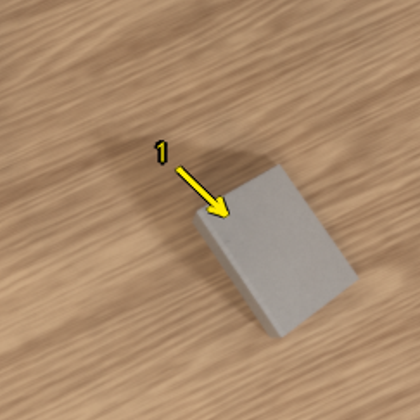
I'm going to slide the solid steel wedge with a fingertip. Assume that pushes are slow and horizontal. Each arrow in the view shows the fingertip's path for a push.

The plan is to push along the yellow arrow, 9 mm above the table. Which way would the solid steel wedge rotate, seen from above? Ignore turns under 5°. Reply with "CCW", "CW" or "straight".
straight
